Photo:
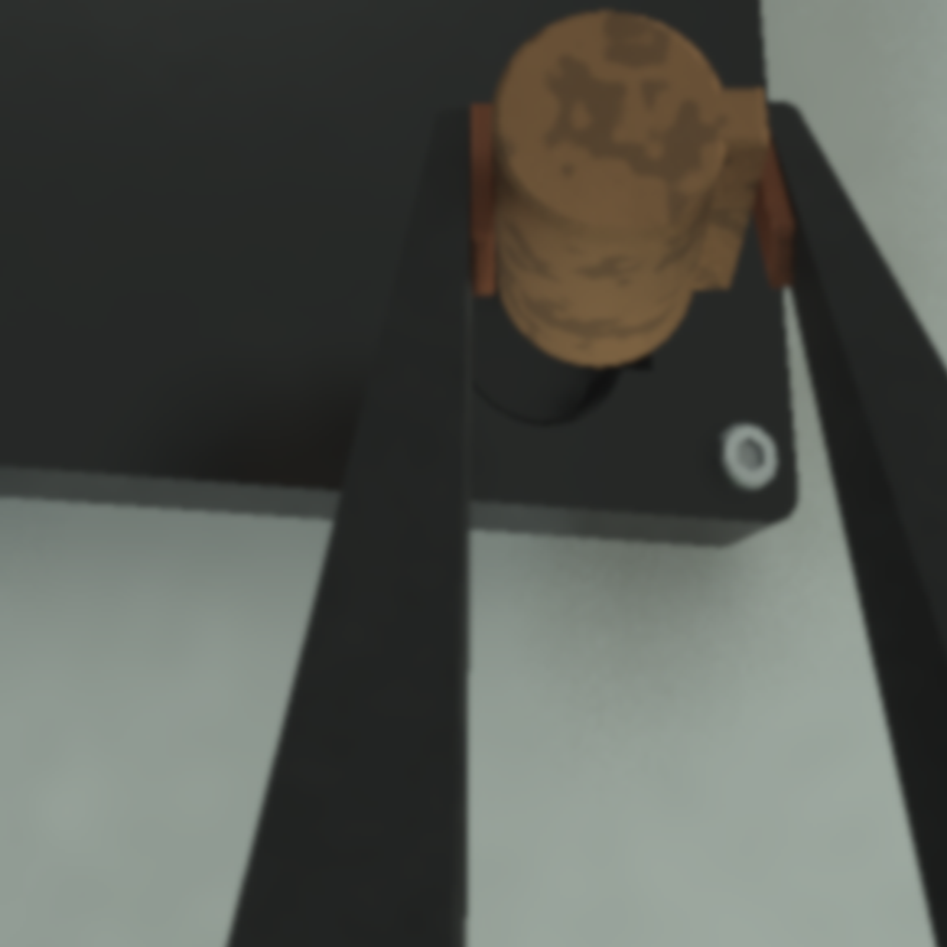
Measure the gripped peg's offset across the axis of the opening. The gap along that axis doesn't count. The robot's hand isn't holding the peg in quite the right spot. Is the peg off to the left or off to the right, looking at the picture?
It's off to the left.
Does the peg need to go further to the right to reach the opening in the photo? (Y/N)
Y
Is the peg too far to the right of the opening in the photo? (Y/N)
N
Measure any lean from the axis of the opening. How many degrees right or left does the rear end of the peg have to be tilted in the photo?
19° right.
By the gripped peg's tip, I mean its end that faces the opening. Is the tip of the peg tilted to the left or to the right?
The tip is tilted to the right.
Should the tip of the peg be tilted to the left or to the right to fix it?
The tip should be tilted to the left.
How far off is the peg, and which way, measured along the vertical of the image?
4 mm toward the bottom
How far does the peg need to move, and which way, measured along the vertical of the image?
4 mm toward the top
